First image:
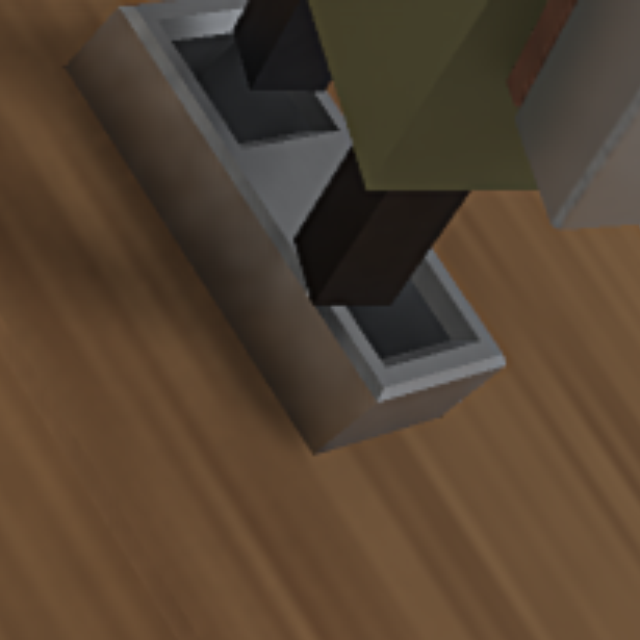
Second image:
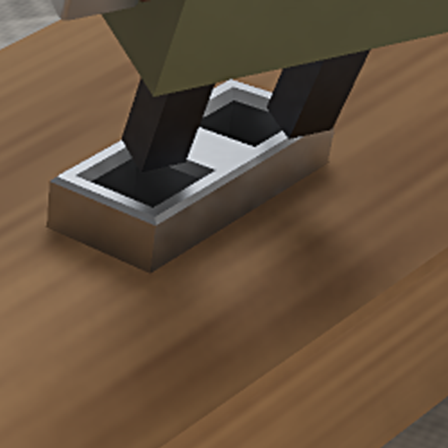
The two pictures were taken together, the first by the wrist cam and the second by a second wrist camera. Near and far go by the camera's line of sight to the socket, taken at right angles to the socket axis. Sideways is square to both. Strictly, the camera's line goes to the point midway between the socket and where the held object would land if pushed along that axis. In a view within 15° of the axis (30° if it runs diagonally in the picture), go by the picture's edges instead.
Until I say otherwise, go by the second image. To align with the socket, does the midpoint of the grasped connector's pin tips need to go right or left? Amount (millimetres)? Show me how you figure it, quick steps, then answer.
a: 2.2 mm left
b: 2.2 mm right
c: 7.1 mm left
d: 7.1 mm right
Tip at (226, 134), socket at (195, 143)
Gap along the axis ≈ 1.6 mm
Pushed straight in, it lands at (223, 154)
Its miss has a component of 29.6 px right
Scale that way ≈ 13.69 px/mm
Offset = 29.6 / 13.69 = 2.2 mm
=> a
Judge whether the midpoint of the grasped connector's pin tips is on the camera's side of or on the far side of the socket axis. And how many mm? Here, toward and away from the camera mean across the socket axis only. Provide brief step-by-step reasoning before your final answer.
The second image: tip at (226, 134), socket at (195, 143)
The first image: tip at (309, 163), socket at (318, 180)
Let g be the gap along the axis, d the offset away from the second image's camera, and s the offset to the right in the second image
s ≈ 2.2 mm
In the second image it looks 0.8 mm out along the axis: 0.88 g + 0.47 d = 0.8
In the first image it looks -0.8 mm across the axis (down is positive): 0.97 d + 0.25 s = -0.8
Solving: g = 1.7 mm, d = -1.4 mm
=> 1.4 mm to the camera's side
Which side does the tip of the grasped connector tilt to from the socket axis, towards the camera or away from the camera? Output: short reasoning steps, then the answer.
If it were straight, the grasped connector would be seen about 62° from end-on
It's seen about 48° from end-on
Its tail end leans 62 - 48 = 14° towards the camera, so its tip points away from the camera
=> away
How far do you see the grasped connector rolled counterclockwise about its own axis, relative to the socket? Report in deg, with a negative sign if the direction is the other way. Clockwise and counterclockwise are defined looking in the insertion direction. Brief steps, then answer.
Across its tip, its midline runs from (131, 155) to (320, 113)
Matched to the socket, that would run from (157, 183) to (292, 87)
So it's rolled about 24° clockwise
=> -24
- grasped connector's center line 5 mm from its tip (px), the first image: (357, 84)
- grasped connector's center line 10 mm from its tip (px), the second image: (268, 30)
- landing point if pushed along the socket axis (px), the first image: (284, 187)
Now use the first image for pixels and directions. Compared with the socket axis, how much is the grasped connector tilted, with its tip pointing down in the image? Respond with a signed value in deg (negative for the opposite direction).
12
